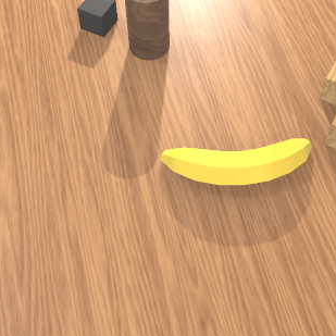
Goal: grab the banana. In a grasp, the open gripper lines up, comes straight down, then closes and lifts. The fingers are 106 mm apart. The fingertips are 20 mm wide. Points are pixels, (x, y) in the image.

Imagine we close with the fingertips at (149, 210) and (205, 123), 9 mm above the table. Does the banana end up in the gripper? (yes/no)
yes
